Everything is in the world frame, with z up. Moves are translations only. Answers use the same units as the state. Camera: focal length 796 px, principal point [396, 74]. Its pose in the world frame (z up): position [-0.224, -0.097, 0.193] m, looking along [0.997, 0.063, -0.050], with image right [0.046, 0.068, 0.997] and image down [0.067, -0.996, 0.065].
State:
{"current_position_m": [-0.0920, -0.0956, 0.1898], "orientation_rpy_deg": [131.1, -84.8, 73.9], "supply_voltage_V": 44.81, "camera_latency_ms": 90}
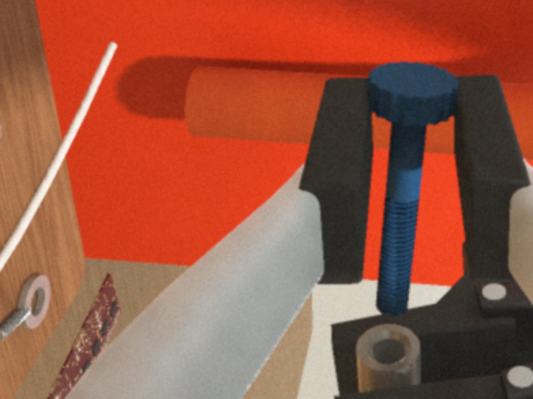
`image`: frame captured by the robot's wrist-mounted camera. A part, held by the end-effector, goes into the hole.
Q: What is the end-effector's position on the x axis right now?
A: -0.0920
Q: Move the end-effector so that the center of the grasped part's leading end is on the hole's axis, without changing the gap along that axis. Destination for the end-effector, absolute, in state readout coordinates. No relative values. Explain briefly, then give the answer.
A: Now at [-0.0920, -0.0956, 0.1898]
Move by [-0.0036, -0.0021, -0.0005]
x: -0.0920 - 0.0036 = -0.0956
y: -0.0956 - 0.0021 = -0.0977
z: 0.1898 - 0.0005 = 0.1893
So: [-0.0956, -0.0977, 0.1893]
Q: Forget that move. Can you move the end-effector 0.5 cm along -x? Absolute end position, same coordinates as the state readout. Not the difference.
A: [-0.0970, -0.0956, 0.1898]
